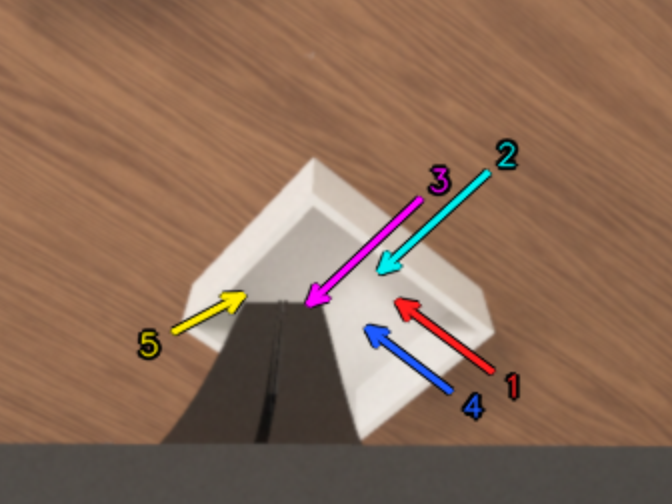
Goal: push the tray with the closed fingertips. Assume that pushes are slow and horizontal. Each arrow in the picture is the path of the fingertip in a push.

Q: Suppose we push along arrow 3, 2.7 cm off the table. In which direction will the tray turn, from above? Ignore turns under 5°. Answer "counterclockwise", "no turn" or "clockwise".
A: counterclockwise
